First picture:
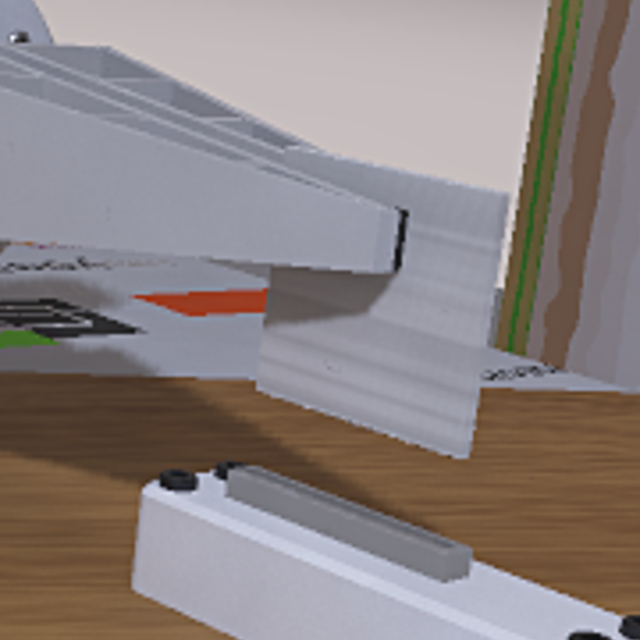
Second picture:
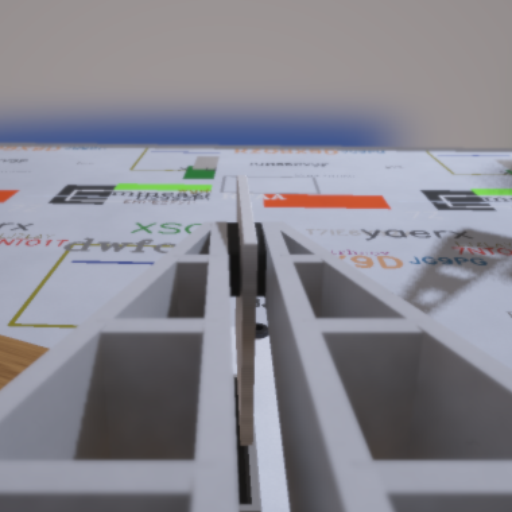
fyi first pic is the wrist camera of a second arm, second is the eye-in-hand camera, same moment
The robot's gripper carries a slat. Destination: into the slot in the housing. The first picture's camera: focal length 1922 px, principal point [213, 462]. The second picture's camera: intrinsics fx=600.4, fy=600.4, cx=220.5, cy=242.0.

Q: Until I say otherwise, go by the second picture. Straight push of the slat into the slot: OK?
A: Yes. It's lined up and straight, so push it straight in.
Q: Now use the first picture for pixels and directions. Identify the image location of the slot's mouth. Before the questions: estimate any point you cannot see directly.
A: [345, 506]
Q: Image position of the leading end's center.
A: [357, 423]
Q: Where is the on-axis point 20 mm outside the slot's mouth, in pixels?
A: [362, 384]
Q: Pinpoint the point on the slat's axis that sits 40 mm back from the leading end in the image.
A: [393, 169]
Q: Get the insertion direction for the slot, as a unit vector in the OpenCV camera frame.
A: [-0.12, 0.96, 0.27]
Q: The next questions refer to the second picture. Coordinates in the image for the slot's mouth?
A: [241, 431]
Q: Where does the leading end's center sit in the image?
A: [242, 379]
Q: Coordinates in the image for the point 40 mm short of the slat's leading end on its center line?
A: [245, 204]
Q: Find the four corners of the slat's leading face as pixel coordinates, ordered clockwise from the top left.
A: [235, 330], [244, 330], [252, 446], [240, 446]
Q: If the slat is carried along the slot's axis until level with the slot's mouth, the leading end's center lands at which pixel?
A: [241, 431]
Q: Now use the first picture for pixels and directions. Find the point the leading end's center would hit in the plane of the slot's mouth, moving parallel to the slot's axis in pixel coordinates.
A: [345, 506]
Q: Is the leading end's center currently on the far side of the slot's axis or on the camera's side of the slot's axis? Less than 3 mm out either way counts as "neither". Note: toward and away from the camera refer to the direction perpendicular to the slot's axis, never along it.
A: neither
